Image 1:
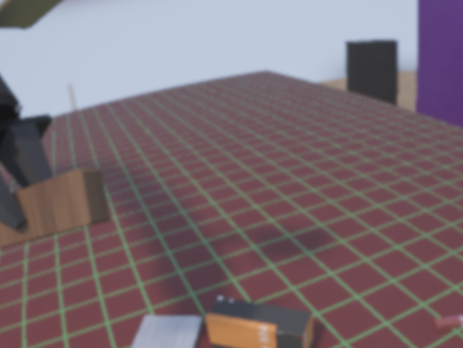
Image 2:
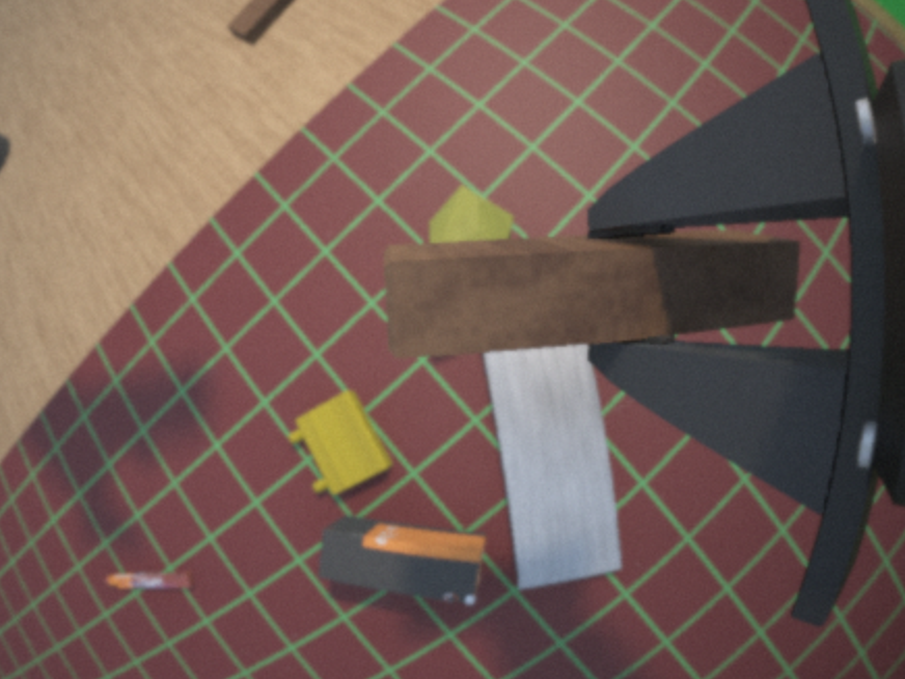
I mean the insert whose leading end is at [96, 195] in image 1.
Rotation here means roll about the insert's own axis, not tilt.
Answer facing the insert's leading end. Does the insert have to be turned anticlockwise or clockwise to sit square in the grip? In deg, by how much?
Anticlockwise, 11°
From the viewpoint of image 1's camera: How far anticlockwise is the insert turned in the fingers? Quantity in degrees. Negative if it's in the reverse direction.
-11
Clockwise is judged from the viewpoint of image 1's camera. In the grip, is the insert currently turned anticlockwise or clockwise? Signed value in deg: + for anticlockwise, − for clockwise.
-11
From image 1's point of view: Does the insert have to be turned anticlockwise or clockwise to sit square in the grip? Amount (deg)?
Anticlockwise, 11°
